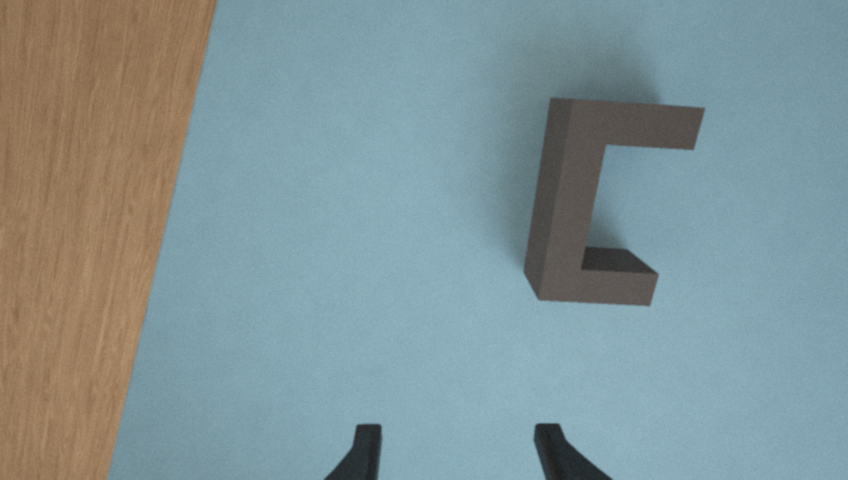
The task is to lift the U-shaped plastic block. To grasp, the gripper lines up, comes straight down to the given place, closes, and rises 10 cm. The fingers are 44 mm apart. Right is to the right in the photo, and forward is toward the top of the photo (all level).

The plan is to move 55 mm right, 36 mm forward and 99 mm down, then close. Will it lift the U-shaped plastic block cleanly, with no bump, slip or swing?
Yes.

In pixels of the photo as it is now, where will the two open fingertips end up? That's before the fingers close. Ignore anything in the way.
(511, 215) and (602, 215)
